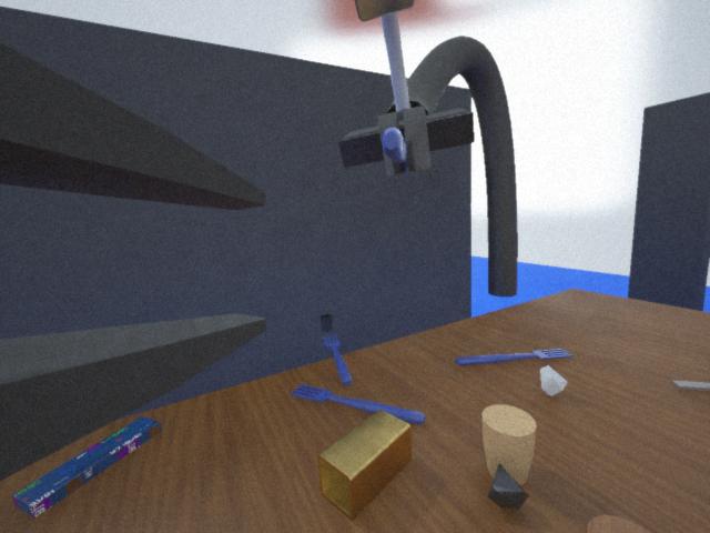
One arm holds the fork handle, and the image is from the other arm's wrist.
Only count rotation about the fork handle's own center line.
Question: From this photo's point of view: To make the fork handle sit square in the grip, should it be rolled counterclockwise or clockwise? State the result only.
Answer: Counterclockwise
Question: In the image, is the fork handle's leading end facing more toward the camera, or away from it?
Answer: Toward
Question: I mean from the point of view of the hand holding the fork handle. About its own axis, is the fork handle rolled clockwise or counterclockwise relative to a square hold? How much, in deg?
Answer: Counterclockwise, 11.8 deg
